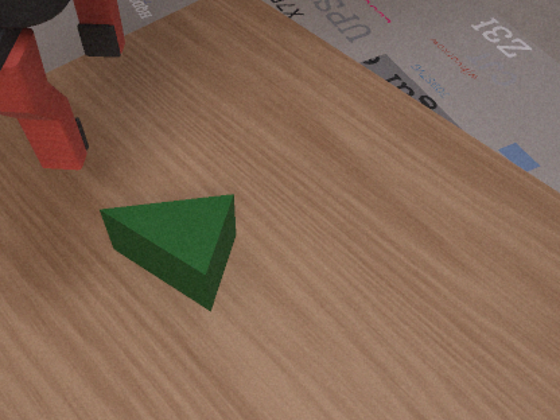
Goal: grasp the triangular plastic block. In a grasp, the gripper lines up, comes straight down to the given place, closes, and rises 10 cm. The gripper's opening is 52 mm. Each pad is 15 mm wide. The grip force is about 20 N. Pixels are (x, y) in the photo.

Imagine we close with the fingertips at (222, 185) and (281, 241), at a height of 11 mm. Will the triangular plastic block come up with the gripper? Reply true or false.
false
